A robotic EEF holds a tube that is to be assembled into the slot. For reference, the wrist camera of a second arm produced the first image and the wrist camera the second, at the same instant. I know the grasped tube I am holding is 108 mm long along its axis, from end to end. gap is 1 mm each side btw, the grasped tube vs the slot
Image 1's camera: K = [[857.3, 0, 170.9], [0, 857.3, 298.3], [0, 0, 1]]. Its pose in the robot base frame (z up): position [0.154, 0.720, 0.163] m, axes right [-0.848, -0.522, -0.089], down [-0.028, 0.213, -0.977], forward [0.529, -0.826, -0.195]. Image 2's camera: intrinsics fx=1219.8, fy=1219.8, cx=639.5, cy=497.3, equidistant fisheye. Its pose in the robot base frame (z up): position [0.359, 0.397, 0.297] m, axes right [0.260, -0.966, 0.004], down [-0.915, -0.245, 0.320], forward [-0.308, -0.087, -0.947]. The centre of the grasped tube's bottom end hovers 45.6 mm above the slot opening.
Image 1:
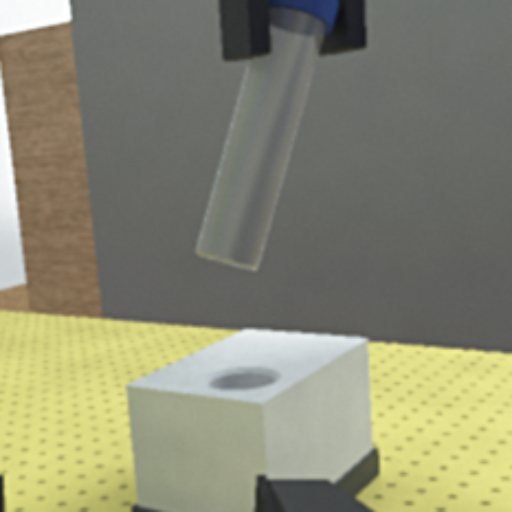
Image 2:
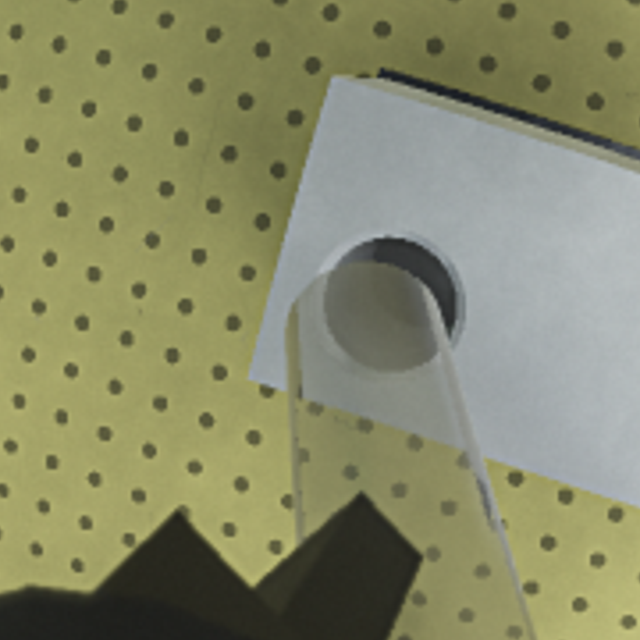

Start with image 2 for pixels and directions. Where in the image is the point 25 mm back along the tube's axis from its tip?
(376, 412)
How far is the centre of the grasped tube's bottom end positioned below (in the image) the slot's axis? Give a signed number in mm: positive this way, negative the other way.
-4
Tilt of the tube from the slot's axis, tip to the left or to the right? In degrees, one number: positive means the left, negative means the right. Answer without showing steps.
15
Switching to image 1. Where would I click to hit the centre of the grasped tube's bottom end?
(226, 262)
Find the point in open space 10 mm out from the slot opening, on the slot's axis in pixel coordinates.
(239, 353)
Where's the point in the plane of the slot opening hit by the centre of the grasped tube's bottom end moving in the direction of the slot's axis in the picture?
(234, 374)
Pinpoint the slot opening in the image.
(241, 378)
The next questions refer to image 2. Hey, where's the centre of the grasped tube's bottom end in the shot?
(363, 331)
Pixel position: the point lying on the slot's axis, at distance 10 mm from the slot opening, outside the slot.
(377, 316)
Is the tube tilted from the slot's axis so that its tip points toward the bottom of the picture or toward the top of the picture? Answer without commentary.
up
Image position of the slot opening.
(387, 307)
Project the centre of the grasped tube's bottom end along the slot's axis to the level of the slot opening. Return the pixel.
(413, 286)
